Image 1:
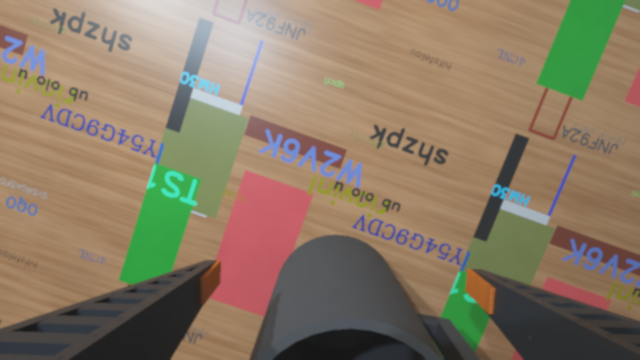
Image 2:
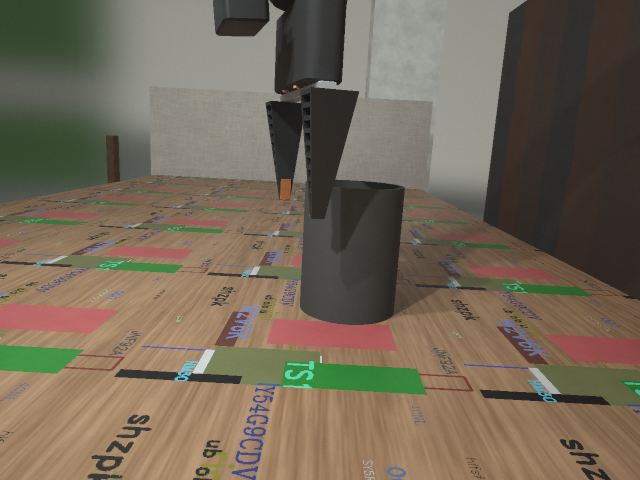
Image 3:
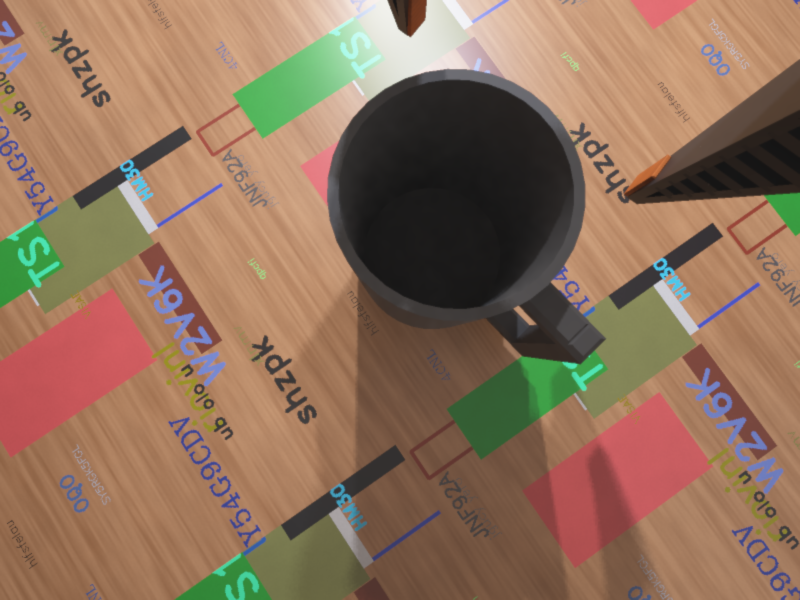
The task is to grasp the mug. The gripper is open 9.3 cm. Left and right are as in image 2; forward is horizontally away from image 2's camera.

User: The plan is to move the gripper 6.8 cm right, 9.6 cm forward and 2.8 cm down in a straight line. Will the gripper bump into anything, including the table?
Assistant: Yes
